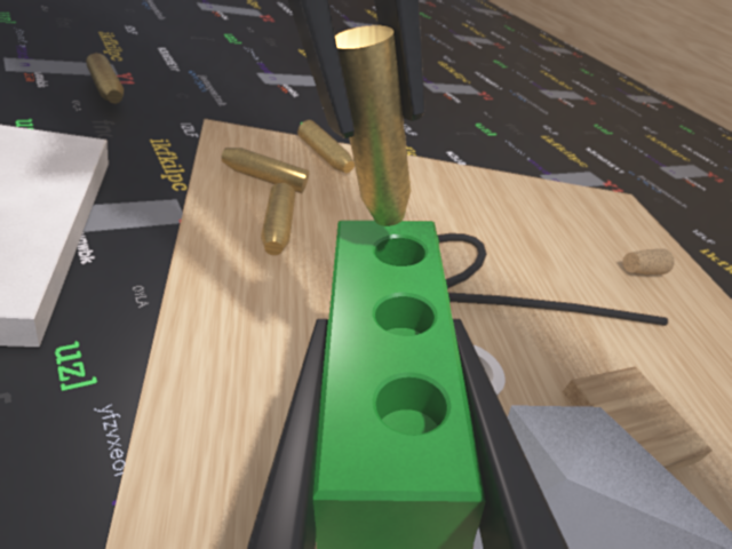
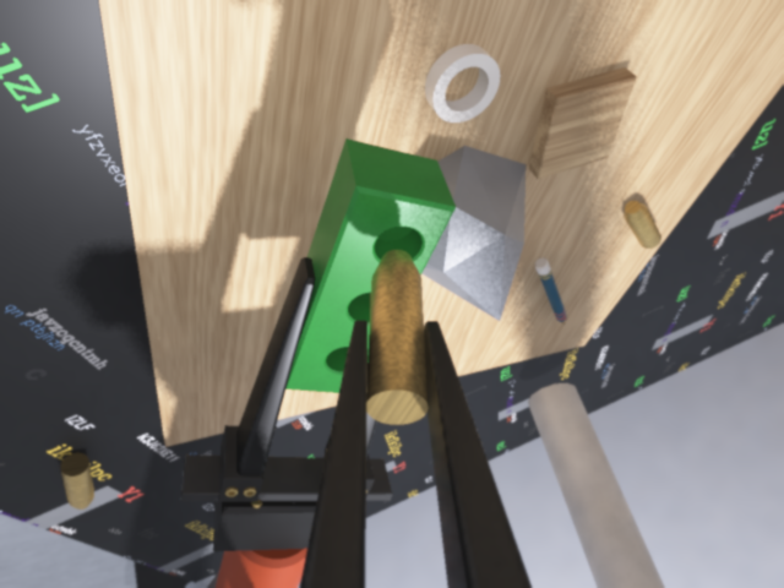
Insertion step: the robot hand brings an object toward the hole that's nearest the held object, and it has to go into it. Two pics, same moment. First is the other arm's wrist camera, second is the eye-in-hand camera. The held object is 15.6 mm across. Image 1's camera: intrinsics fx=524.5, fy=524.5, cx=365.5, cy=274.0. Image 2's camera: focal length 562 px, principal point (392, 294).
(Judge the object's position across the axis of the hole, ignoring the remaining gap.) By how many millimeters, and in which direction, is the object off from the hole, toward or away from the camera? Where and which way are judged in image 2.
4.1 mm toward the camera

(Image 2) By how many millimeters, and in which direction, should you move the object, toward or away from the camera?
4.1 mm away from the camera

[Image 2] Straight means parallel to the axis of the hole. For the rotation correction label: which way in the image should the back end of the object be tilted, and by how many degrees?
Right, 10°

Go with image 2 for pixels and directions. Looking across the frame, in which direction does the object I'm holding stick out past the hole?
To the left.

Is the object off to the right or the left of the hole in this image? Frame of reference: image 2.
The left
